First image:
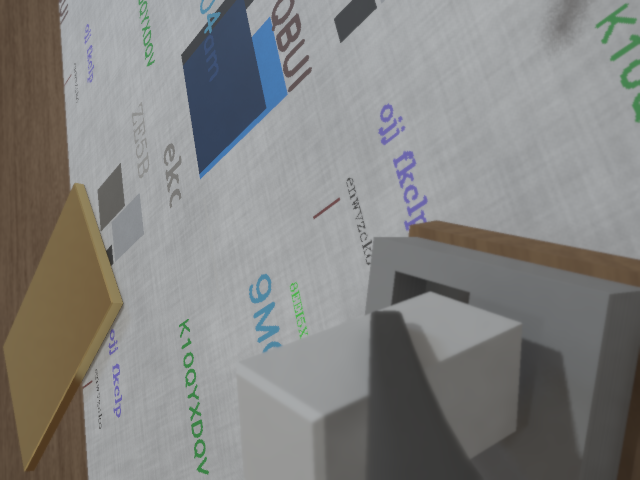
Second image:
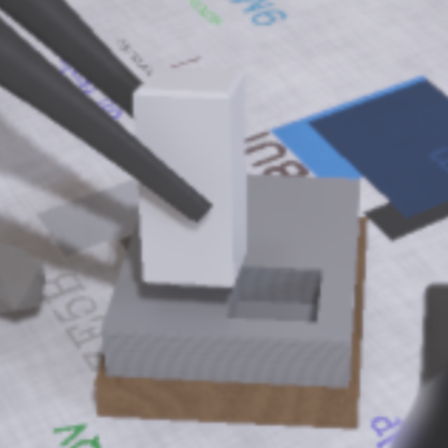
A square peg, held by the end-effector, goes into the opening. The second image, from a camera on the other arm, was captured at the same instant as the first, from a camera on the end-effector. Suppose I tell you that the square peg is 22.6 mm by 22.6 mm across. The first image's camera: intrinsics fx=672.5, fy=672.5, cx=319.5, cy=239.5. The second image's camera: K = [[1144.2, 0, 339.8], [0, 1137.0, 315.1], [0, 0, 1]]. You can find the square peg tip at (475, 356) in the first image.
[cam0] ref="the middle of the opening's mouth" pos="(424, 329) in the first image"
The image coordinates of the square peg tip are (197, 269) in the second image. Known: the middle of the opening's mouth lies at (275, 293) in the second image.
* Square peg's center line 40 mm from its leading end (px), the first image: (323, 429)
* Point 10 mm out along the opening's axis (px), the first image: (394, 333)
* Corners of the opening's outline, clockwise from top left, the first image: (395, 270), (470, 292), (456, 393), (384, 361)
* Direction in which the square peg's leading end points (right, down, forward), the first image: [0.77, -0.20, 0.60]
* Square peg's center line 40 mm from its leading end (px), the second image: (191, 119)
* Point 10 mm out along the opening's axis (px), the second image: (275, 262)
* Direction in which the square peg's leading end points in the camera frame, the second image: [-0.03, 0.89, 0.45]
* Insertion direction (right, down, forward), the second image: [-0.02, 0.79, 0.62]
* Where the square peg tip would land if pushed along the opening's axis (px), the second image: (198, 290)
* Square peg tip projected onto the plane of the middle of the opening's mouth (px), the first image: (496, 352)
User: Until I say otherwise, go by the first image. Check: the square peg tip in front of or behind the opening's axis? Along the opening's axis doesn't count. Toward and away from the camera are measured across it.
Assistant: In front
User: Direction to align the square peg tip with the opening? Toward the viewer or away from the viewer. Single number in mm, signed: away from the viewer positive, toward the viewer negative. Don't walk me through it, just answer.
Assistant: +18.8
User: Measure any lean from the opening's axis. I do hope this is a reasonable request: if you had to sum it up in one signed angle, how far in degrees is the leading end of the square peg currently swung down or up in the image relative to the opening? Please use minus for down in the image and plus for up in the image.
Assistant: +11°
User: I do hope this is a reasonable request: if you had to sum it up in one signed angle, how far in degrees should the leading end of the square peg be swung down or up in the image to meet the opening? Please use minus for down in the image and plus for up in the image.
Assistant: -11°
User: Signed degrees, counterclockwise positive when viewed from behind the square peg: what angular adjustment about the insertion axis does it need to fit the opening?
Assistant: +2
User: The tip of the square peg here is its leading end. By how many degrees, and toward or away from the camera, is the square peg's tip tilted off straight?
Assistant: 4 degrees, toward the camera.
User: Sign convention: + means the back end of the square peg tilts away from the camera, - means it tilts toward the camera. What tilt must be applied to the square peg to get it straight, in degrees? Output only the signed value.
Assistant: -4
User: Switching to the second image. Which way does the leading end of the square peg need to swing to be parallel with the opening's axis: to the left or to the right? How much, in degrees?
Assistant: Right, 1 degree
